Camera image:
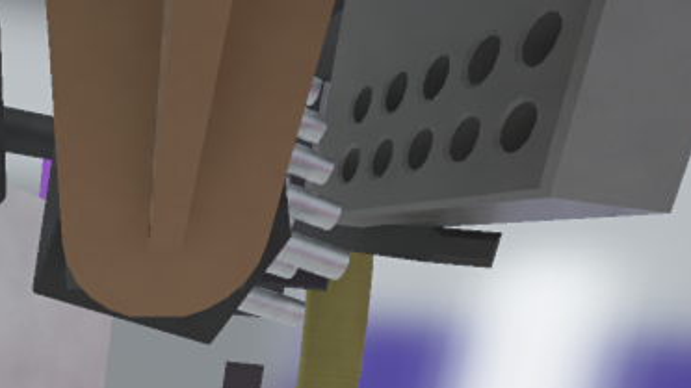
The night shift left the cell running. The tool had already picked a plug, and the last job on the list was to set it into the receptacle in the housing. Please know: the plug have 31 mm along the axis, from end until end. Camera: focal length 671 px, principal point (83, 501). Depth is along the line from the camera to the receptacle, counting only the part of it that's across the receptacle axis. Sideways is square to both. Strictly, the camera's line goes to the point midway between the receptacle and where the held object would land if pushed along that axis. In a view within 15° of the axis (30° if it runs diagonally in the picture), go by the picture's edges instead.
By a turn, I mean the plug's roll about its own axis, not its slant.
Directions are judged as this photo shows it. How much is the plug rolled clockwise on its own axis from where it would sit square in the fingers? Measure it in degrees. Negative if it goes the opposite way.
5

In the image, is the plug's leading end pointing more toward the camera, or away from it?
Away
